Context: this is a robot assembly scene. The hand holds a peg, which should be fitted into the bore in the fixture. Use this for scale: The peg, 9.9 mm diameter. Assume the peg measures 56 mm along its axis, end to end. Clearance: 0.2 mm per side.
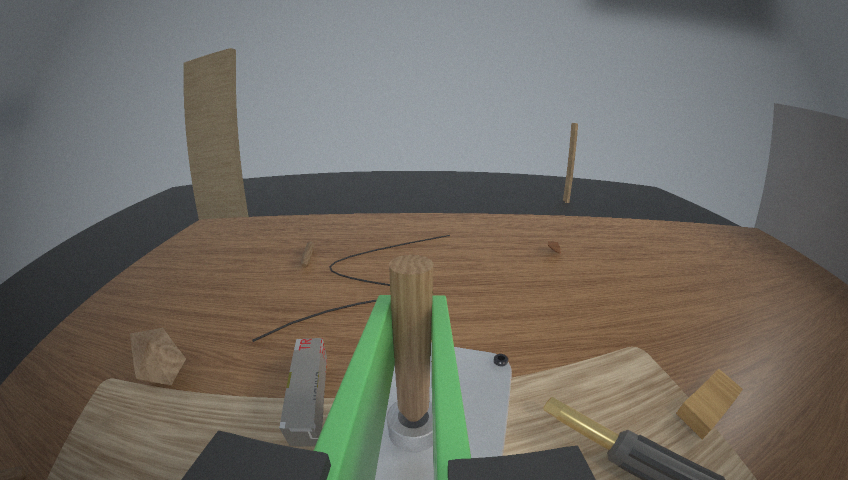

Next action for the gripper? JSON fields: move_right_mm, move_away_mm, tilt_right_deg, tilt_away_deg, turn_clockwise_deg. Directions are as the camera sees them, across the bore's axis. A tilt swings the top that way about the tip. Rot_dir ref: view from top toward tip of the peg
{"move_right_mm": -0.1, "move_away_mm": 0.0, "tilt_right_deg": 0, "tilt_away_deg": 0, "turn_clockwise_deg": 0}
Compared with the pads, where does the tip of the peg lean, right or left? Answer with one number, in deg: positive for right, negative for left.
-1
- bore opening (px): (413, 416)
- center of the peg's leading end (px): (413, 415)
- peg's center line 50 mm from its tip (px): (411, 288)
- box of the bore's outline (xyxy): [397, 404, 428, 428]
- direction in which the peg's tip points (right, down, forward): [-0.02, 0.91, 0.41]
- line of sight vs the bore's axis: 35°
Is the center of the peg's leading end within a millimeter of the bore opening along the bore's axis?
yes
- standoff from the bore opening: 0.2 mm
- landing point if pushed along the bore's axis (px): (413, 416)
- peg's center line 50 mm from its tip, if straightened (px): (410, 288)
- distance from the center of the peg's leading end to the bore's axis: 0.1 mm
